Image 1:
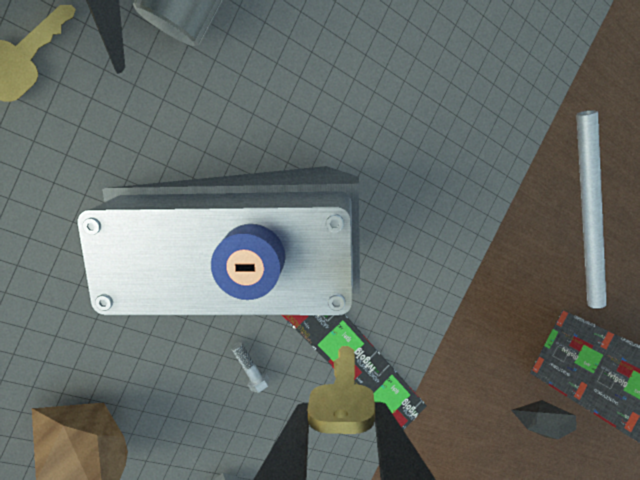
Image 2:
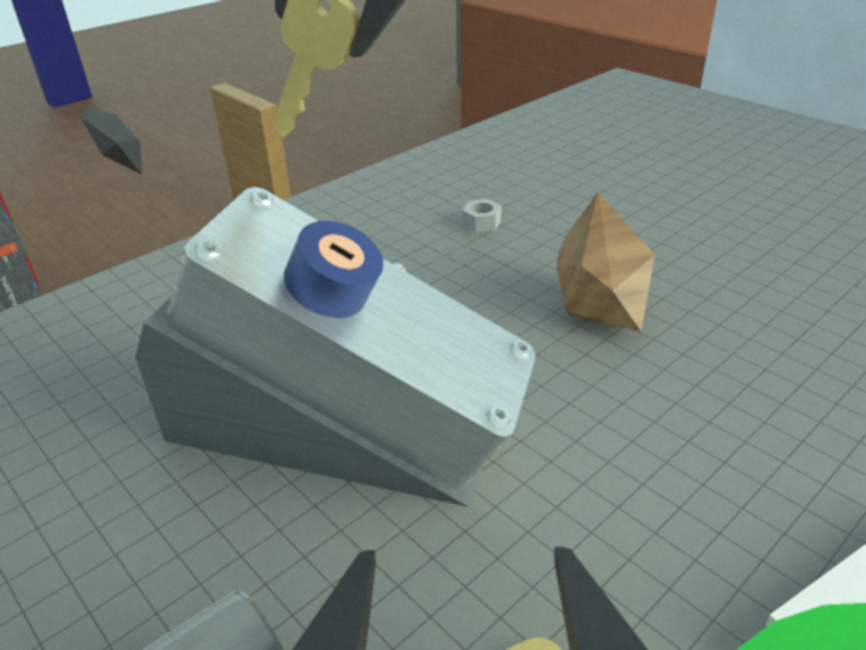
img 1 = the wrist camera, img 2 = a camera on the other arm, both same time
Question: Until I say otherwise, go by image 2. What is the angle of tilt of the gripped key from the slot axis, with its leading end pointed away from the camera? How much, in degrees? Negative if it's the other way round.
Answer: 0
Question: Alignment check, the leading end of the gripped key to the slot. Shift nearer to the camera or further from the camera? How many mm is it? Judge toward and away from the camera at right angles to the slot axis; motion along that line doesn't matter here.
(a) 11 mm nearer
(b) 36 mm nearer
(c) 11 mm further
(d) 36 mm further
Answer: b
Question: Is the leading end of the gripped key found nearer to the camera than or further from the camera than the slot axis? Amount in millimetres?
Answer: Further, 36 mm
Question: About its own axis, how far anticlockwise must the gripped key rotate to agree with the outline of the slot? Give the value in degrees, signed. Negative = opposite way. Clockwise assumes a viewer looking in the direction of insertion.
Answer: 0
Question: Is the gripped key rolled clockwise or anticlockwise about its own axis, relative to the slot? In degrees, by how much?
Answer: 0°
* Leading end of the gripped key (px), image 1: (345, 349)
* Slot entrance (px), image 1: (245, 267)
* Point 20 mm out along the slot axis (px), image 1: (231, 289)
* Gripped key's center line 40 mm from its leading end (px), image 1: (340, 419)
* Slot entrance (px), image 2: (341, 251)
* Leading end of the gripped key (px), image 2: (282, 133)
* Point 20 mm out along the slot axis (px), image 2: (368, 194)
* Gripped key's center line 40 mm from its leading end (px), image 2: (326, 7)
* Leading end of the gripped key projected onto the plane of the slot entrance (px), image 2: (279, 144)
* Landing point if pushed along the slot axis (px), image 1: (345, 343)
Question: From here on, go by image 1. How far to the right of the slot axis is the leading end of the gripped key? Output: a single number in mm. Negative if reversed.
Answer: 41
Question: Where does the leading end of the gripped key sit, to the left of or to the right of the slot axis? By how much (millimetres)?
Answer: Right, 41 mm
